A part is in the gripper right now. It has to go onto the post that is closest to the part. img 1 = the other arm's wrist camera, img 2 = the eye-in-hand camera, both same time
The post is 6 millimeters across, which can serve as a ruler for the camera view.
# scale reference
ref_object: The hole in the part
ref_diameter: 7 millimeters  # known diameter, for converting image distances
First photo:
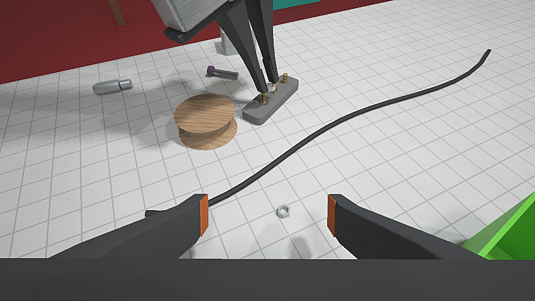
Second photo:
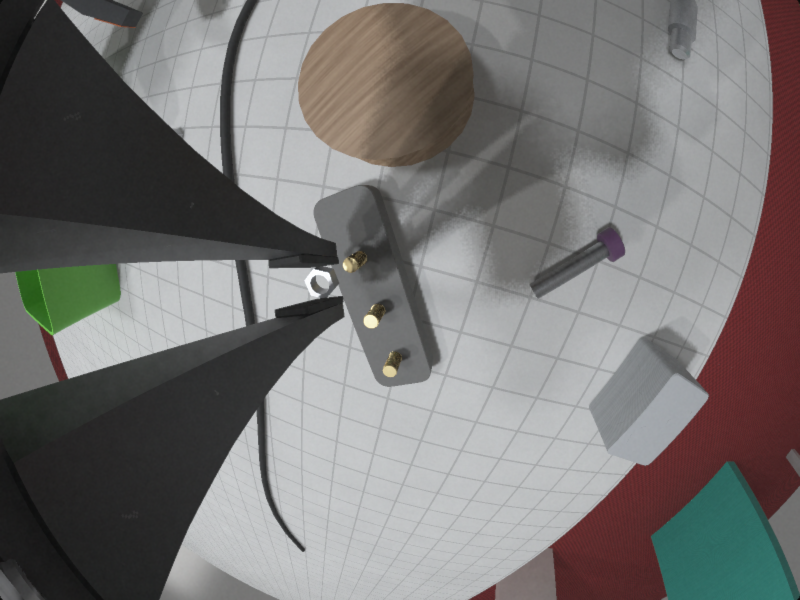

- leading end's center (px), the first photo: (270, 89)
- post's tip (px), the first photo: (263, 93)
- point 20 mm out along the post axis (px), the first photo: (263, 77)
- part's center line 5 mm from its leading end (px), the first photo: (270, 85)
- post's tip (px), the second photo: (350, 265)
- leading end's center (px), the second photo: (325, 279)
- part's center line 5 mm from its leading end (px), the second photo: (319, 284)
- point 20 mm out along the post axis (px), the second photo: (327, 281)
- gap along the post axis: 7.1 mm
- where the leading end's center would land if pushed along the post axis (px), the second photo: (332, 273)
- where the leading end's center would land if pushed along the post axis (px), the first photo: (270, 94)
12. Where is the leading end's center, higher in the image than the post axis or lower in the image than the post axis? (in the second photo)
lower
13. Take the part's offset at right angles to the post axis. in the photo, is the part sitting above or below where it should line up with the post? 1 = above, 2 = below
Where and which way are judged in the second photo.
2
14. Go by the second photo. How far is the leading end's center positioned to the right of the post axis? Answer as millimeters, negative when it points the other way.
-7.0
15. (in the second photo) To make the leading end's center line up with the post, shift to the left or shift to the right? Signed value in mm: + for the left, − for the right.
-7.0
